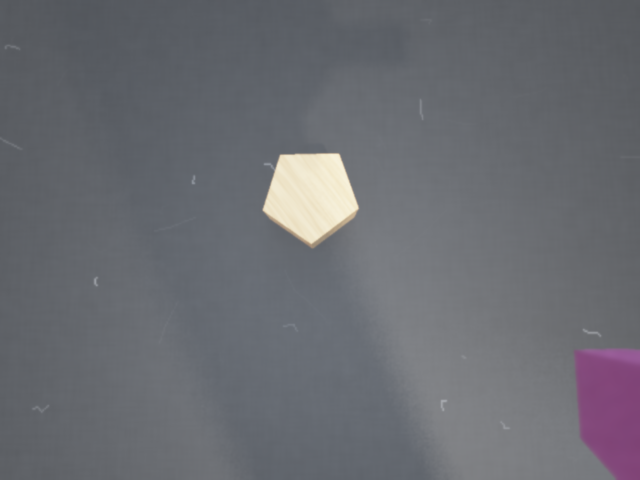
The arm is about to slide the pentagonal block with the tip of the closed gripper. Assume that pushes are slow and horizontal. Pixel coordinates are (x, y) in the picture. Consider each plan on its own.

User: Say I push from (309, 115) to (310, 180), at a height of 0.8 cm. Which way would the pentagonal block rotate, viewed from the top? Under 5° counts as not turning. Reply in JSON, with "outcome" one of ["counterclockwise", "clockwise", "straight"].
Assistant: {"outcome": "straight"}

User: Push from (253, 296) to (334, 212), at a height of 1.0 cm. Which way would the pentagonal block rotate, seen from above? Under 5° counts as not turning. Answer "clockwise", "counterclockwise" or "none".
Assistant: counterclockwise

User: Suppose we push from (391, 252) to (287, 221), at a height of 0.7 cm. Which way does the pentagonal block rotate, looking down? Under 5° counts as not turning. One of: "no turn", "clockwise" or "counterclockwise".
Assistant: clockwise

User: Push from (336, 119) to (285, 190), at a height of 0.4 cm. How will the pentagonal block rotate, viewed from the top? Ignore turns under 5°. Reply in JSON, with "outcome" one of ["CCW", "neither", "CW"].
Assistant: {"outcome": "CCW"}

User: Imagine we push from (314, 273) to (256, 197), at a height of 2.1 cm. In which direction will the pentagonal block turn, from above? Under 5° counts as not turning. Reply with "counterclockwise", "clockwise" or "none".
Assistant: clockwise

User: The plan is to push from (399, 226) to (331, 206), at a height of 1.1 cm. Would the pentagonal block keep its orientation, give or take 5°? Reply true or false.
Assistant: true

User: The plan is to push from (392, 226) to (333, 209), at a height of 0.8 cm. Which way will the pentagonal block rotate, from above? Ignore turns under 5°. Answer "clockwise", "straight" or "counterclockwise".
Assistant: straight

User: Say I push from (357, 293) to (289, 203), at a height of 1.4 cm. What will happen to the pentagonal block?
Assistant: It slides, and turns clockwise by about 50° (seen from above).

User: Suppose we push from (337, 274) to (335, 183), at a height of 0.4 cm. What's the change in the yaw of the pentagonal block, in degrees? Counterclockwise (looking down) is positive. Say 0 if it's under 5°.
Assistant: 35

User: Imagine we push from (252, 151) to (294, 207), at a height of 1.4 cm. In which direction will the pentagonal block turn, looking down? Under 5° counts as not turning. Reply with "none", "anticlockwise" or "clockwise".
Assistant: anticlockwise
